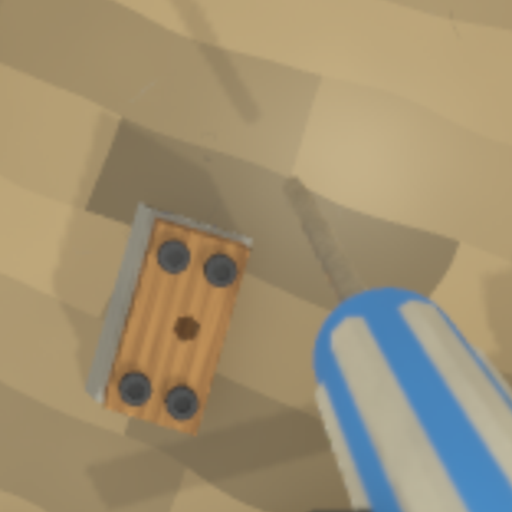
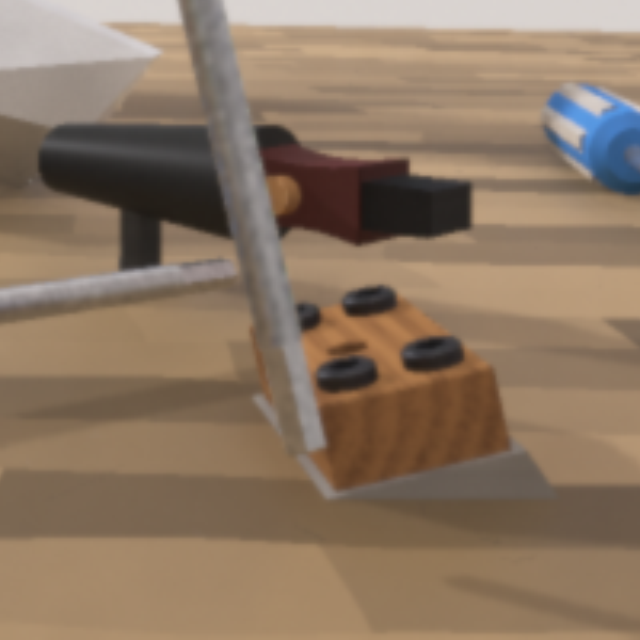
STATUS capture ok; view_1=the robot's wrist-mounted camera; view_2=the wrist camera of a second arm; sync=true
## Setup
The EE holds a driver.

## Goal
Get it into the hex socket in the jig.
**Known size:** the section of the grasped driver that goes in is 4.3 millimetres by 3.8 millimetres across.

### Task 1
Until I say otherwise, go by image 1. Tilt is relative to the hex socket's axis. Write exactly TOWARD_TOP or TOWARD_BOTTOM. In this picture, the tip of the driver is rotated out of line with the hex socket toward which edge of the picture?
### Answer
TOWARD_TOP
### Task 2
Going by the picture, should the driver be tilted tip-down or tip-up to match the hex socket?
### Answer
tip-down
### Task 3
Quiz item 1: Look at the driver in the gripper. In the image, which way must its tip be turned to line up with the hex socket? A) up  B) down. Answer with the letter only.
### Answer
B
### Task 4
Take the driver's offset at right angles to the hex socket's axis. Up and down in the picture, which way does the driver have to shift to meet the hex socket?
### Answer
Down
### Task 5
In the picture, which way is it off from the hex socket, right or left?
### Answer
right
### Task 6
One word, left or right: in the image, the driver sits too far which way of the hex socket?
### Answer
right
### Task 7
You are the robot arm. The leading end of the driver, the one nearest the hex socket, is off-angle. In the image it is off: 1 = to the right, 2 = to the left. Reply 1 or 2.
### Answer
1
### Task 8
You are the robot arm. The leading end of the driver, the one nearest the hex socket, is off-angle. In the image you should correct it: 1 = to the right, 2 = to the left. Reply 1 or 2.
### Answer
2
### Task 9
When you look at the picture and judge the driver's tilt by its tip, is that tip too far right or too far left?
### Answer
The tip is too far right.
